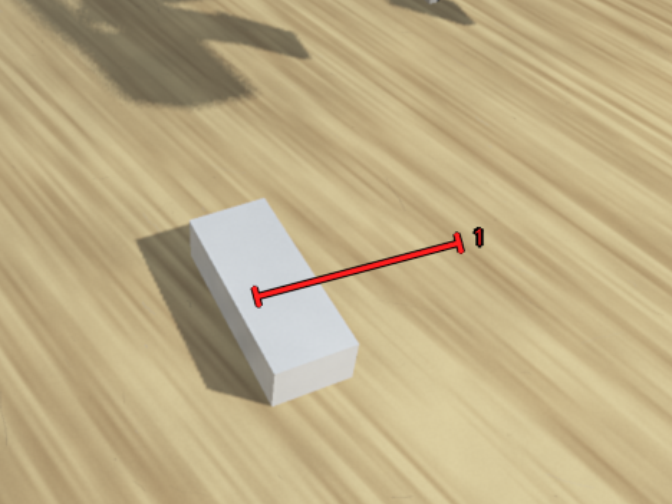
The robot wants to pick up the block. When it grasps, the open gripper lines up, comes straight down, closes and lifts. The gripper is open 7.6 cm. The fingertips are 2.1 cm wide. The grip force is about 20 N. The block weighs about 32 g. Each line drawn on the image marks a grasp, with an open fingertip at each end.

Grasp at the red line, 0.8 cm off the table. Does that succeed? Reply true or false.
false
